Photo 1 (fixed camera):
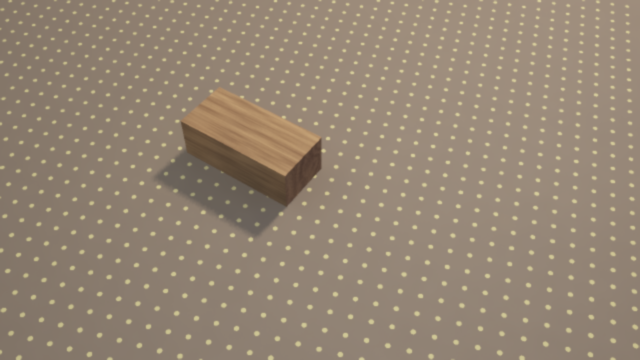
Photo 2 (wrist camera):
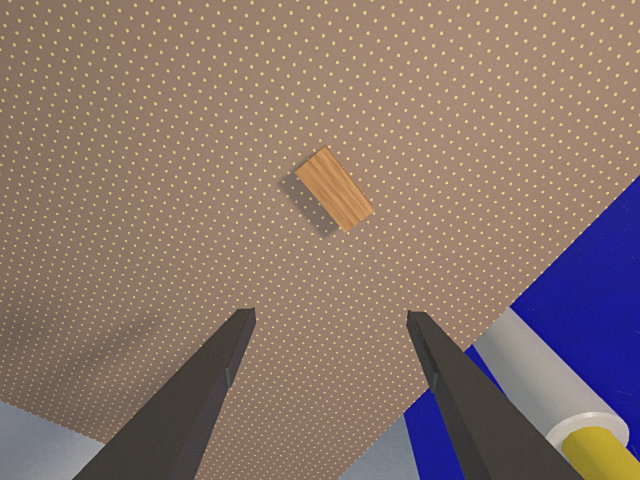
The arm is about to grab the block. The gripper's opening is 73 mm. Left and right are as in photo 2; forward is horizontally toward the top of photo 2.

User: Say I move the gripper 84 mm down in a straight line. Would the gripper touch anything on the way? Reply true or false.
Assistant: false
